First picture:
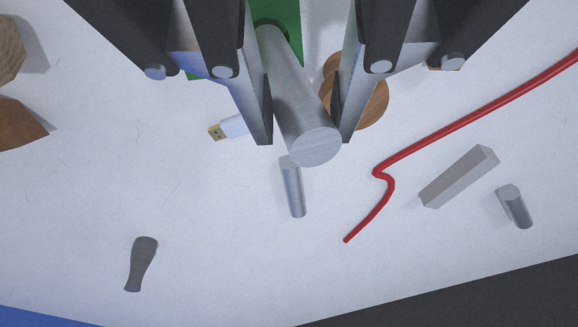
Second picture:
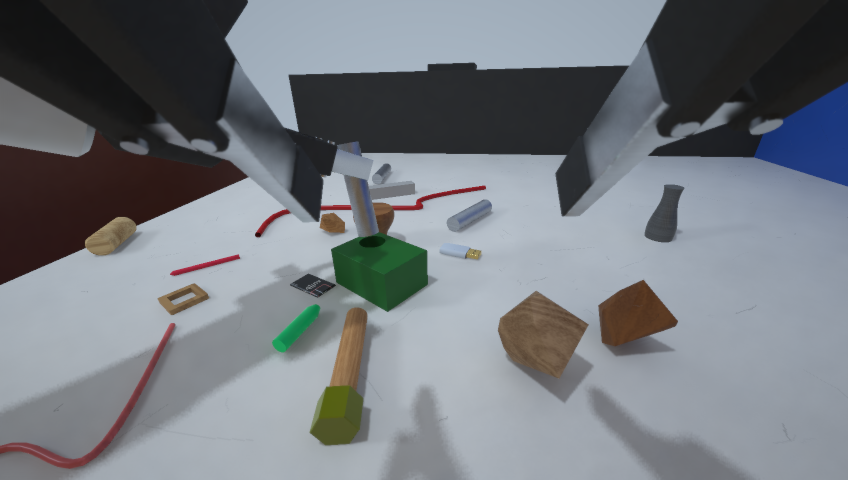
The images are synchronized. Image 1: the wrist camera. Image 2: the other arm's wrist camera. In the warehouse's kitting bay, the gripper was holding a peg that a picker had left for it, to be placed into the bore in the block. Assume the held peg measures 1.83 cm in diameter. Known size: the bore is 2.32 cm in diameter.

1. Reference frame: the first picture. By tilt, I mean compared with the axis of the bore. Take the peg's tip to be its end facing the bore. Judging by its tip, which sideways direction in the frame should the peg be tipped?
Right
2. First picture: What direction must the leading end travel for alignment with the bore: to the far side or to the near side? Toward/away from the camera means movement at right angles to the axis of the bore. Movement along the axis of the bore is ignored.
far side
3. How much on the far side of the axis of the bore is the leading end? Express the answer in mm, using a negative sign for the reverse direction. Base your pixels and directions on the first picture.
-3.0
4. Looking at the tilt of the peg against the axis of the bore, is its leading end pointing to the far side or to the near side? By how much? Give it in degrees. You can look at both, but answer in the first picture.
1° to the far side
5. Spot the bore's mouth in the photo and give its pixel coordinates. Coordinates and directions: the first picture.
(267, 40)
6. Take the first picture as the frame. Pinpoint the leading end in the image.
(266, 43)
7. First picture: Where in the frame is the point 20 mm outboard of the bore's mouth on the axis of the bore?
(267, 59)
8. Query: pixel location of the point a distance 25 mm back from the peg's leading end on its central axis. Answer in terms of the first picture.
(278, 68)
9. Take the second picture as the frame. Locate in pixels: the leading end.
(368, 233)
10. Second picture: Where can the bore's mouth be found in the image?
(372, 241)
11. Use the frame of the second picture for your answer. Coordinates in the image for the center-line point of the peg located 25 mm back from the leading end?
(362, 205)
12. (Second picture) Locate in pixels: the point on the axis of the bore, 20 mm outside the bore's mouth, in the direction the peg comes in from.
(370, 220)
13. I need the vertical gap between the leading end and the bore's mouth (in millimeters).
9.1
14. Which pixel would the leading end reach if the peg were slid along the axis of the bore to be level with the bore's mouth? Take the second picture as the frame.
(369, 242)
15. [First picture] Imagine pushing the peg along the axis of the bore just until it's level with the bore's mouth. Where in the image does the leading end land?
(266, 34)
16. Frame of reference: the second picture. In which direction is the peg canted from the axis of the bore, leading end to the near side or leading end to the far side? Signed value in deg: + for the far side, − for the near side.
-11
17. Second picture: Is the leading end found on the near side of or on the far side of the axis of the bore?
near side
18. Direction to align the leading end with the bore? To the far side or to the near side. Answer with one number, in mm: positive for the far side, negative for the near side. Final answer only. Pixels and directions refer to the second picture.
1.8
